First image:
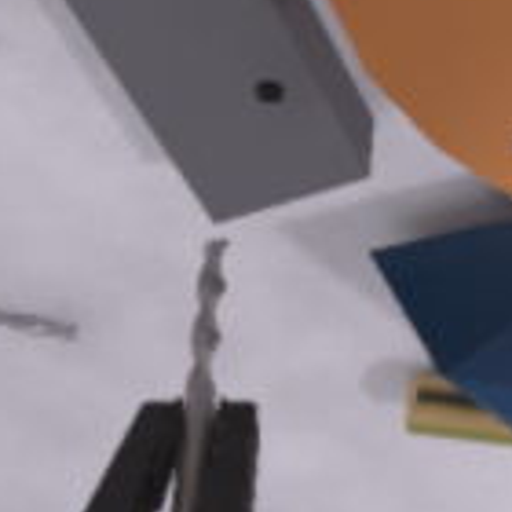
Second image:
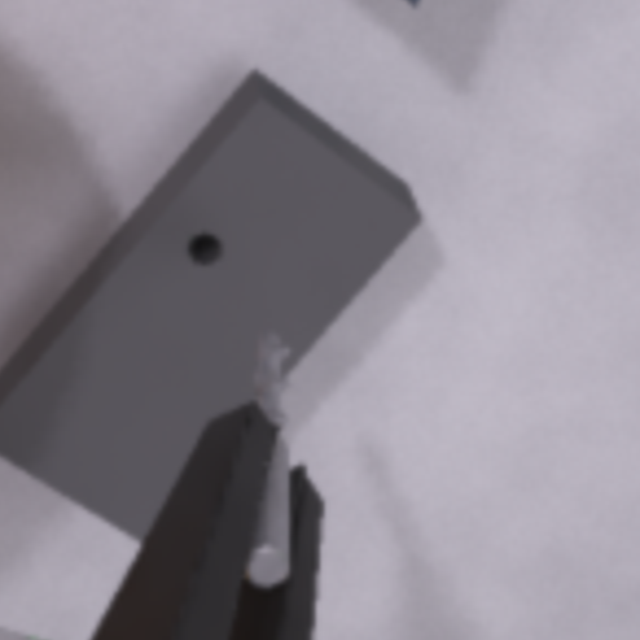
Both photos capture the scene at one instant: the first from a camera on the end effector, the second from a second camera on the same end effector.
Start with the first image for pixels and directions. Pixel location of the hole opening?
[269, 92]
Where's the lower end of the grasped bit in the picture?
[216, 244]
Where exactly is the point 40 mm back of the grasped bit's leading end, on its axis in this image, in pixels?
[194, 455]
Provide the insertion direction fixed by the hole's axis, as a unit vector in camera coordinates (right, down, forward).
[0.00, -0.66, 0.75]
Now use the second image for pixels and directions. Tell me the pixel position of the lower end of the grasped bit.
[273, 343]
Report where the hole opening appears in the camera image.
[205, 249]
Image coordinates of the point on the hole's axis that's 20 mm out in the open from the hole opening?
[210, 305]
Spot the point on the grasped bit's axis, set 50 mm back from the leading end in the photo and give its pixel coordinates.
[267, 535]
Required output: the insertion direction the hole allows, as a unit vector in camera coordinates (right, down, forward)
[-0.23, -0.33, 0.91]
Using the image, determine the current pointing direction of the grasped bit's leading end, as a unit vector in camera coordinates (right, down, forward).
[-0.16, -0.30, 0.94]
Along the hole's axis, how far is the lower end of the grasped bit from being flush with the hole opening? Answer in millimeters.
28.6 mm
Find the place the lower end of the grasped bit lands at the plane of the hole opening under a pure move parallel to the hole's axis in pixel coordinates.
[259, 259]
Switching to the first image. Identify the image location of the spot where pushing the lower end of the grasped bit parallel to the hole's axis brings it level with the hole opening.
[239, 120]
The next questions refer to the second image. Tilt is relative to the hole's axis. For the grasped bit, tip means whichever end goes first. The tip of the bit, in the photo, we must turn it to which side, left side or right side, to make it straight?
left
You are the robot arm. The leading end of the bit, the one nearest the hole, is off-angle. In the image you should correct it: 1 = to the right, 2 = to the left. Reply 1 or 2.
2
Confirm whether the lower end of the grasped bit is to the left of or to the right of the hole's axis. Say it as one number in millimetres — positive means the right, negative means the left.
6.9
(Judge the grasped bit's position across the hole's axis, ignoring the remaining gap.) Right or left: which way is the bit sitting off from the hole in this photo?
right
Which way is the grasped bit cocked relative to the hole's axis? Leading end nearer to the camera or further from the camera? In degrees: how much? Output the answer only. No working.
further, 2 deg
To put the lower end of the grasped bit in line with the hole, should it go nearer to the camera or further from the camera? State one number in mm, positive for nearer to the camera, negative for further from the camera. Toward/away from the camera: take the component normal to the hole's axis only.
2.4
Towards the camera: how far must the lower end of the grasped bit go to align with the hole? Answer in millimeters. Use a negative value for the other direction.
2.4
